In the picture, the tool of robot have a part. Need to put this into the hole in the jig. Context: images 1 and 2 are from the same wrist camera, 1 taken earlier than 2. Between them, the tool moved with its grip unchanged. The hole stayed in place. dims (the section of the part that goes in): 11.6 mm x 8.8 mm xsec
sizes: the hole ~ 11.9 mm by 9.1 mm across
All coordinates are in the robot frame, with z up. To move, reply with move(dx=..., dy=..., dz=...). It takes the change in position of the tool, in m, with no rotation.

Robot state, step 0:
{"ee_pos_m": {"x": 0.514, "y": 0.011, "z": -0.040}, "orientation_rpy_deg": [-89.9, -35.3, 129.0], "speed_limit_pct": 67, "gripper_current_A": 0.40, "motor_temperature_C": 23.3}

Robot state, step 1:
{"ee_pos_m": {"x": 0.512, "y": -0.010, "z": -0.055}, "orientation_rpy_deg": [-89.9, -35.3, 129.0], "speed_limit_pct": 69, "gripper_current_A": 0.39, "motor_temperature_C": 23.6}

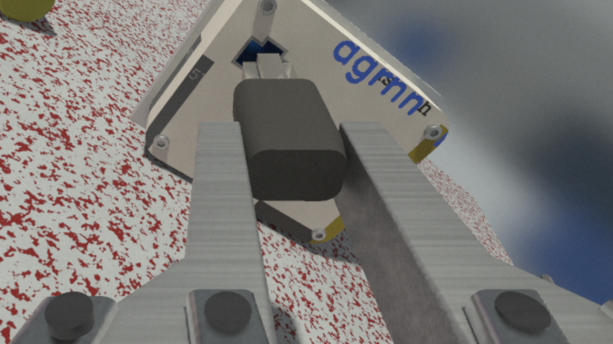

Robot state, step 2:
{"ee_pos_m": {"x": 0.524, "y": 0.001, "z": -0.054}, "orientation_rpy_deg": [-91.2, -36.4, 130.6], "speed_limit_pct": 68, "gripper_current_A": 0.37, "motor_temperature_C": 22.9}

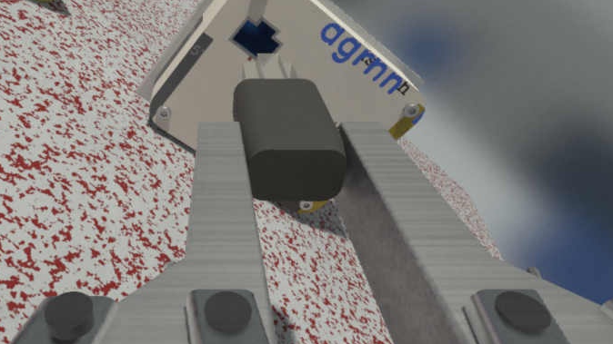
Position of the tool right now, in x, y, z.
{"x": 0.524, "y": 0.001, "z": -0.054}
